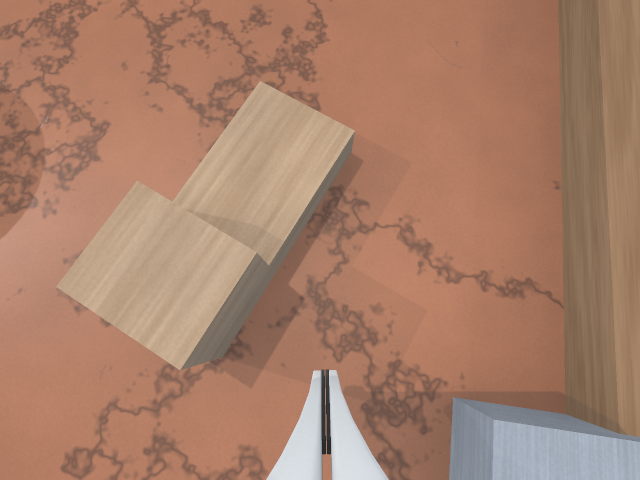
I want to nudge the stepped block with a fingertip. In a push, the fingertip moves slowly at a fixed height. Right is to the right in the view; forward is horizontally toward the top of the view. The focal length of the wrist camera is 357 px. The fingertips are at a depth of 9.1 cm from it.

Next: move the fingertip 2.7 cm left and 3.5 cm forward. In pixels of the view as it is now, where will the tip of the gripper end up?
[227, 244]

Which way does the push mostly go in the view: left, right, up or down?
up

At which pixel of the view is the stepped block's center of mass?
[222, 232]

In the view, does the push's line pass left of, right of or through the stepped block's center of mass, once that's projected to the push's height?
Through it

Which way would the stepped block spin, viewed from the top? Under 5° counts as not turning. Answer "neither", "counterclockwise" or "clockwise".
neither

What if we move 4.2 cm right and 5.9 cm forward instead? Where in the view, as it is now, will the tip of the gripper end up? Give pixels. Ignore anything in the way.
[468, 161]
